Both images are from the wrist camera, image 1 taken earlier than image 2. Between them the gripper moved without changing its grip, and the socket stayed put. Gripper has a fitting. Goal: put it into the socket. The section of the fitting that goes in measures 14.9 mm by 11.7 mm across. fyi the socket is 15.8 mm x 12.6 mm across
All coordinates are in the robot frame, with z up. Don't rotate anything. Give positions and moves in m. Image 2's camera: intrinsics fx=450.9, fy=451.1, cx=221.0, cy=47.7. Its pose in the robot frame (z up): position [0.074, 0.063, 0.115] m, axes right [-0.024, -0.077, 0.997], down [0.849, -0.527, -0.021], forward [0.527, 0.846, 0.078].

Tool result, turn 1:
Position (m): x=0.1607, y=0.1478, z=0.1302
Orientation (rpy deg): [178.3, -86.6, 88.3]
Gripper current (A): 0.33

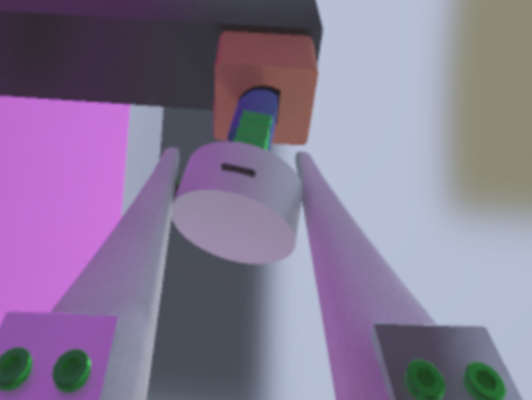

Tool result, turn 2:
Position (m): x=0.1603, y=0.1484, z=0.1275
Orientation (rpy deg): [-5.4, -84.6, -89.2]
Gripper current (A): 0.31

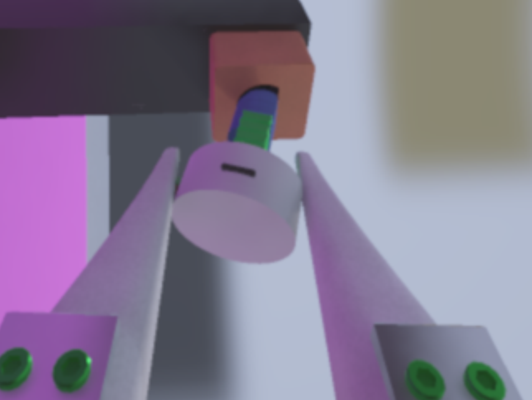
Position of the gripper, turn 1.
x=0.1607, y=0.1478, z=0.1302
